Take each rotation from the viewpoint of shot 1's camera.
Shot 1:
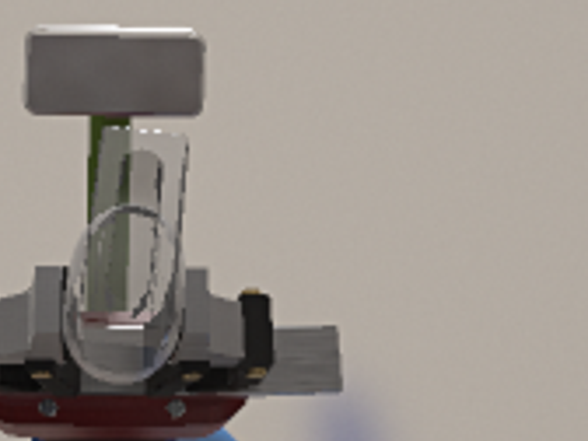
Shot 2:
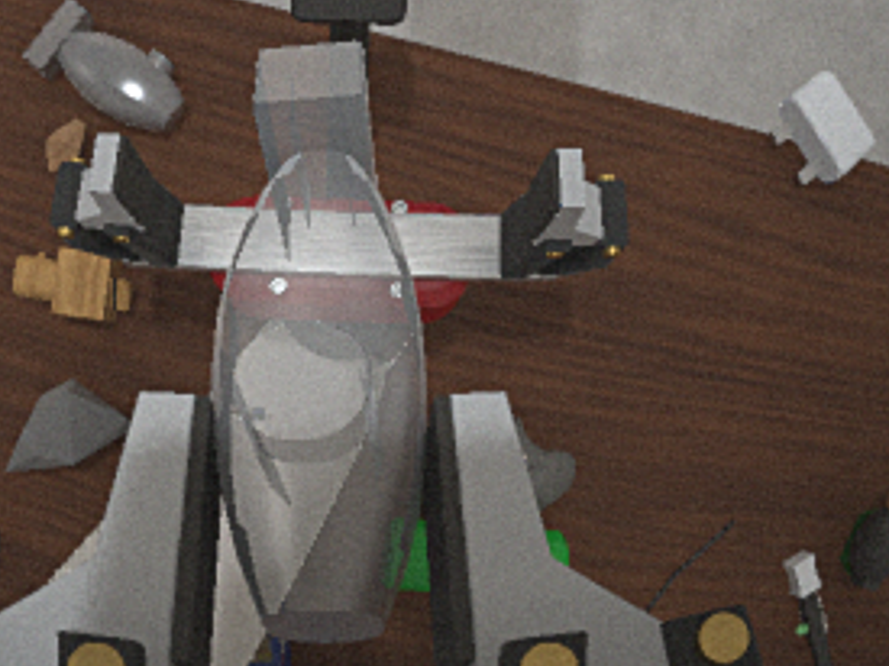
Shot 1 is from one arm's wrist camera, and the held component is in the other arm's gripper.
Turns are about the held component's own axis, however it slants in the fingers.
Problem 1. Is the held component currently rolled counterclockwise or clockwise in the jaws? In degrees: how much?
6° clockwise
